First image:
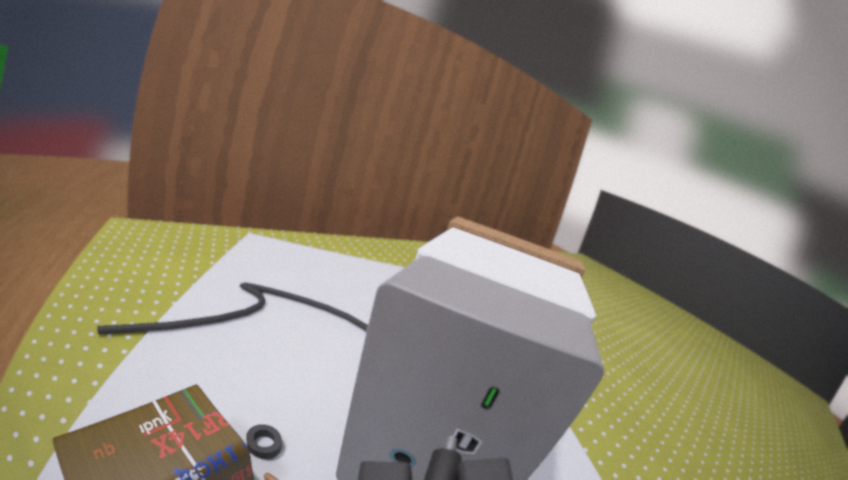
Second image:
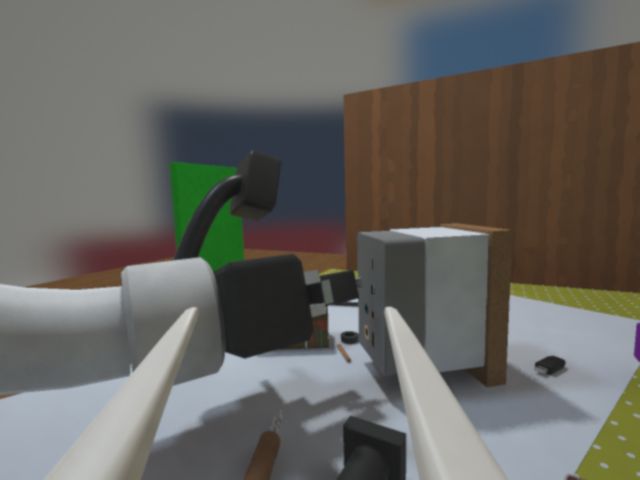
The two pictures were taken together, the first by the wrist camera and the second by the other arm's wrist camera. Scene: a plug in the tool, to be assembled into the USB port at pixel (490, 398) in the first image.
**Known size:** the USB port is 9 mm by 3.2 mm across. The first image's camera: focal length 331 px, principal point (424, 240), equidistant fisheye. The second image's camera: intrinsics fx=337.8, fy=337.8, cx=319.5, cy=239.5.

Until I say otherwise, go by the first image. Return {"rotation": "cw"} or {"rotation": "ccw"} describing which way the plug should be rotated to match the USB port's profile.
{"rotation": "cw"}
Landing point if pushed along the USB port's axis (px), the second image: (370, 281)
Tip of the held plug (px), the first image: (452, 444)
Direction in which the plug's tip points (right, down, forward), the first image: [0.24, -0.28, 0.93]

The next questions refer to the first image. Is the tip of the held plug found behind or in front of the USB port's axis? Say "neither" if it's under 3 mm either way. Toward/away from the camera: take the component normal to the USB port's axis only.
Behind

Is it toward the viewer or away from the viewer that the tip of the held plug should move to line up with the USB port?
Toward
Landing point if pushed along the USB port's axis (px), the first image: (458, 426)

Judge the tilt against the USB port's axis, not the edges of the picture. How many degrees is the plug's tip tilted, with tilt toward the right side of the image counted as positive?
-5°

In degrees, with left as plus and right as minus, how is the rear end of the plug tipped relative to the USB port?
-5°
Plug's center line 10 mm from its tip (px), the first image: (444, 471)
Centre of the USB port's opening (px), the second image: (372, 264)
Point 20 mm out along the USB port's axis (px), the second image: (348, 266)
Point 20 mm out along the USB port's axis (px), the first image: (475, 448)
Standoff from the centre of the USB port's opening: 8.0 mm
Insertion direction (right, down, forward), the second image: [0.98, -0.05, 0.19]
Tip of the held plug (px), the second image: (361, 282)

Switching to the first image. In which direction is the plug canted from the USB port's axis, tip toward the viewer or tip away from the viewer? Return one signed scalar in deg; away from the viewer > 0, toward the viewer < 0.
-4

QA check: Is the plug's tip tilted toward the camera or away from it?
The tip is tilted 4° toward the camera.

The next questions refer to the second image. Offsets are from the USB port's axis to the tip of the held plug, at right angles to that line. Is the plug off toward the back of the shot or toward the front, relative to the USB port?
Toward the back
